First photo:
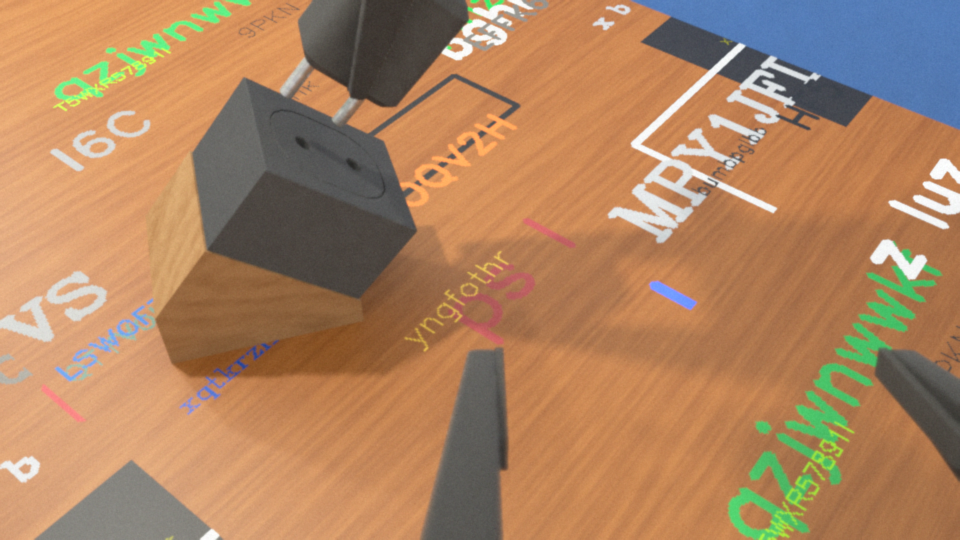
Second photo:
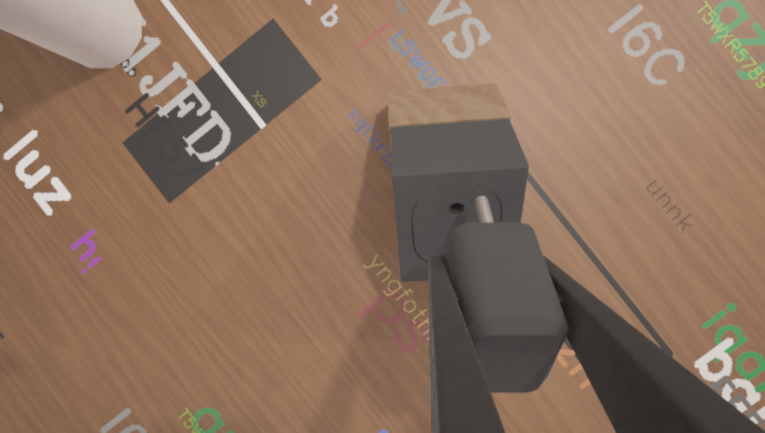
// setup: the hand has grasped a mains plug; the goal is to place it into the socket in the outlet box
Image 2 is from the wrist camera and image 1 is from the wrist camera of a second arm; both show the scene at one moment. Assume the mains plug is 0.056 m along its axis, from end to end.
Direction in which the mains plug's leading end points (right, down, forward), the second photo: [0.00, -0.67, 0.74]
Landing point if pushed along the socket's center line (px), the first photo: (296, 129)
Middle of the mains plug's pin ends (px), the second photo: (477, 220)
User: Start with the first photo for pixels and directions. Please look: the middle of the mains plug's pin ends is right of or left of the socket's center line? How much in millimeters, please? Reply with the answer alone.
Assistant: Left, 12 mm
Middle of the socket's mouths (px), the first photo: (329, 154)
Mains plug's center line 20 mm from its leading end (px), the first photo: (350, 61)
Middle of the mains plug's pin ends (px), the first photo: (311, 109)
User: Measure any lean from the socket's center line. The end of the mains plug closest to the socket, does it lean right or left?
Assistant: It leans left.
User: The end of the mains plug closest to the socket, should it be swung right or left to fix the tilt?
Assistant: It should be swung right.
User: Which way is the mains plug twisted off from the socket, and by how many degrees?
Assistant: Clockwise, 5°
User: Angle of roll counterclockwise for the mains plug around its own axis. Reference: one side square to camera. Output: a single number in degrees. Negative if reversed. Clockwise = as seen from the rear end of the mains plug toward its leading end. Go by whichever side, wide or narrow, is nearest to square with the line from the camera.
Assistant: +24
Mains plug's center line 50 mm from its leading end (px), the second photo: (505, 347)
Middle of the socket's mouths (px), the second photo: (456, 228)
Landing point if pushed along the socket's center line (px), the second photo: (473, 205)
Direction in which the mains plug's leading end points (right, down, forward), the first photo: [-0.64, 0.65, 0.40]
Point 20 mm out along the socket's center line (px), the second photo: (463, 267)
